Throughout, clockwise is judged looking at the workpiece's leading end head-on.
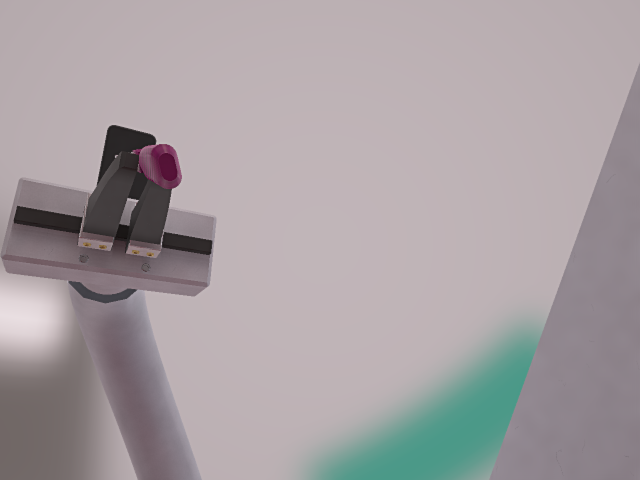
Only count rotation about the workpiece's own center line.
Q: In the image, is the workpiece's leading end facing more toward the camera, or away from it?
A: toward
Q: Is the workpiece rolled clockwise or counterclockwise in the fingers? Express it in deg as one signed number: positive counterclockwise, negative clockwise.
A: +24
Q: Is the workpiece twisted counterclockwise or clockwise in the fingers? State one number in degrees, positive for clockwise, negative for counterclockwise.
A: -24
